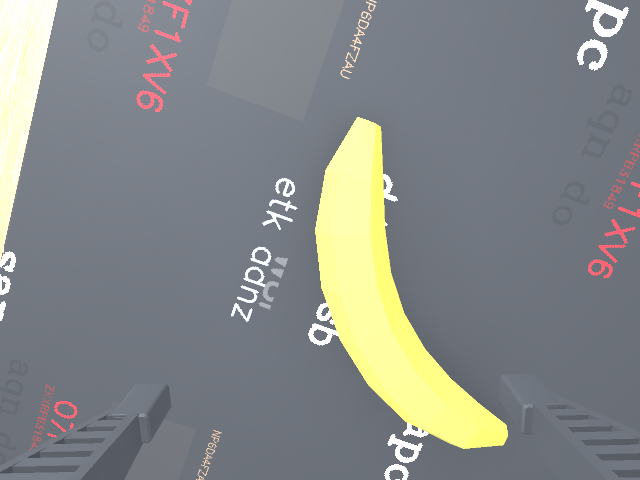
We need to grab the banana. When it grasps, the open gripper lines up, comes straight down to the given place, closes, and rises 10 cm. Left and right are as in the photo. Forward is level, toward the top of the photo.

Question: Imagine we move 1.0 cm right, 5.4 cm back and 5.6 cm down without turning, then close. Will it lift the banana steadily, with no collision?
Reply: No.

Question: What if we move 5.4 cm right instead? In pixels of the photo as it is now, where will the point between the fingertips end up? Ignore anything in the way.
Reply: (539, 393)

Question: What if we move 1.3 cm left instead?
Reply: (284, 391)
